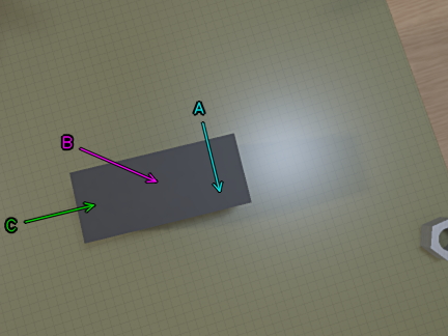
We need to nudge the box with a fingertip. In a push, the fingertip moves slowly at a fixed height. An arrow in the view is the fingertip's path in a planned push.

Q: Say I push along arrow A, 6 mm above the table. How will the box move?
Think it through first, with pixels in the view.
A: The push goes from [202, 122] to [219, 191].
In the view, it goes mostly down.
The center of mass is at [166, 188]. Projected to the push's height, it's at [171, 189].
The push's line passes right of the center of mass.
Pushing down, right of the center of mass, turns it clockwise.
Answer: It slides, and turns clockwise by about 30° (seen from above).
